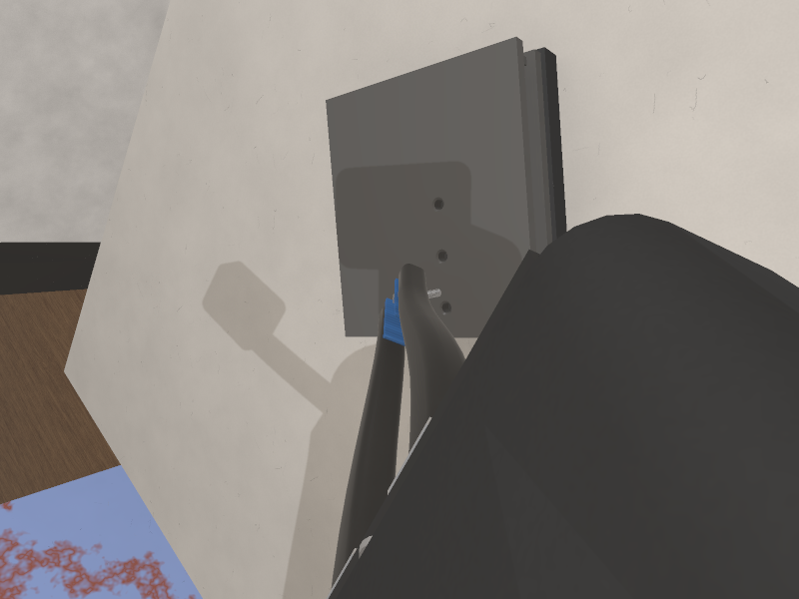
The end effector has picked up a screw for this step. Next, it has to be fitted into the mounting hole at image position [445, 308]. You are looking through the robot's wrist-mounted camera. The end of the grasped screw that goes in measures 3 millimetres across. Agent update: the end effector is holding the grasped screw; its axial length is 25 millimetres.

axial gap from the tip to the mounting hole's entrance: 11.7 mm
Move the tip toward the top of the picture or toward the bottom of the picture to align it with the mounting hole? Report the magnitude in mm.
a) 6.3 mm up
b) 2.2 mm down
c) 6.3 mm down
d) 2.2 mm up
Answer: c
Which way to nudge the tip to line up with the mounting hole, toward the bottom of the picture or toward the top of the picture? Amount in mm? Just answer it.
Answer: down, 6.3 mm
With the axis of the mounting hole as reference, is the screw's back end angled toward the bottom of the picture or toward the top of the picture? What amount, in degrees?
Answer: down, 1°
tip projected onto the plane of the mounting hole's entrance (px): (454, 290)
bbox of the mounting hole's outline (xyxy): [441, 302, 450, 313]
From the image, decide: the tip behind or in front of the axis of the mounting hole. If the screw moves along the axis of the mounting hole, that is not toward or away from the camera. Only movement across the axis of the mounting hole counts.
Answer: in front
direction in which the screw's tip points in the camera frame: [0.54, -0.10, 0.84]
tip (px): (438, 292)
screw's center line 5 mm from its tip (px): (431, 294)
